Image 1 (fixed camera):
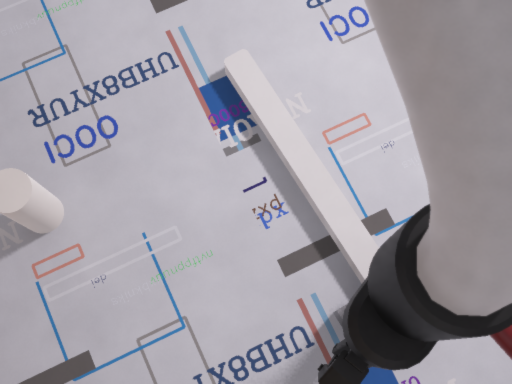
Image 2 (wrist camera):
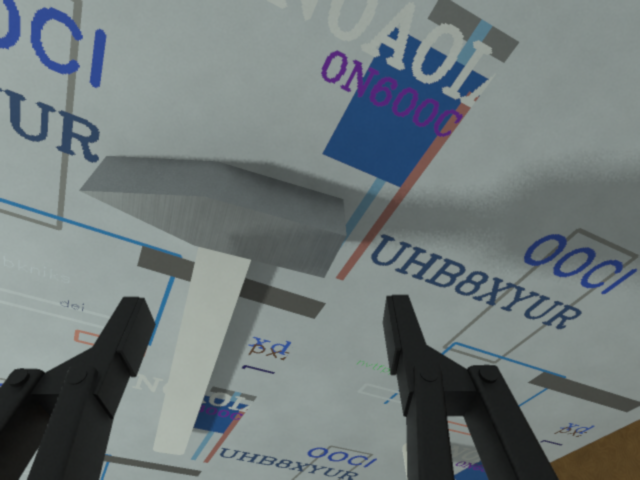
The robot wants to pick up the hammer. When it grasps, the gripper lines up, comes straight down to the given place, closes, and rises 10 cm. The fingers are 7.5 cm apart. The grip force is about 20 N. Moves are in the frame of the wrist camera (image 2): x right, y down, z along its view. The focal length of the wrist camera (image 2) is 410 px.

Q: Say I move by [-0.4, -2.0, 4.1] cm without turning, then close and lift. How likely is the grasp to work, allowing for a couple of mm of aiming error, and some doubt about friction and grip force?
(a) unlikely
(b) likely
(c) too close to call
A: c

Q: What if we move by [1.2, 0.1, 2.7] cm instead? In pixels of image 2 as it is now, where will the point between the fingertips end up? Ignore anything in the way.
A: [308, 300]
